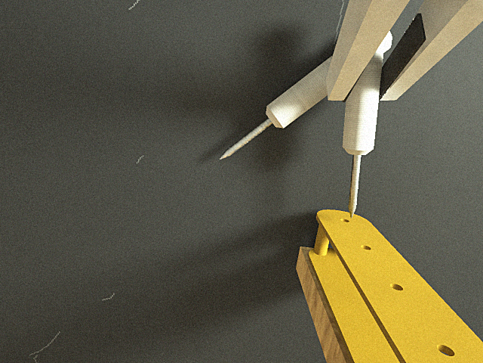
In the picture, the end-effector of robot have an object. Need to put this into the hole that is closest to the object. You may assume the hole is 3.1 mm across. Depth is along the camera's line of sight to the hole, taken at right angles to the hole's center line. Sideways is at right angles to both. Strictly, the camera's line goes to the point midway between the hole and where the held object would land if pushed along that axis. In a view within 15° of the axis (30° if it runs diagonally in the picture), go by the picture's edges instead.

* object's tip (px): (351, 218)
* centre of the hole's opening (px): (345, 220)
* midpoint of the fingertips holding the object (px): (358, 91)
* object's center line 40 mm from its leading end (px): (361, 103)
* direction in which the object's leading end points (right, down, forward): [0.00, 0.96, 0.27]
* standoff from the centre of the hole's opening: 3 mm
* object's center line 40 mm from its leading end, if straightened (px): (377, 104)
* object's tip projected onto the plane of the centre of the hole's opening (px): (349, 225)

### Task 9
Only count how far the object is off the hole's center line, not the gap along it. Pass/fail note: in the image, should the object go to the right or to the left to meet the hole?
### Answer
To the left

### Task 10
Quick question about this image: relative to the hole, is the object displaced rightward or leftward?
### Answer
It's displaced rightward.

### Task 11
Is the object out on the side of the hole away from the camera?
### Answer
No

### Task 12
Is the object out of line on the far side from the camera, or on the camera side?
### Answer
On the camera side, 4 mm.

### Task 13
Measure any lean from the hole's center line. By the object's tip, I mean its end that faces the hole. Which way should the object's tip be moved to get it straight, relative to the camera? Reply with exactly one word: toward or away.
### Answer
toward

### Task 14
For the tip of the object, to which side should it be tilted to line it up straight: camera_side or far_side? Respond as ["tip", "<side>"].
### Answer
["tip", "camera_side"]

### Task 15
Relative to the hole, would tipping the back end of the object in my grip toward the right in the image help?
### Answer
Yes
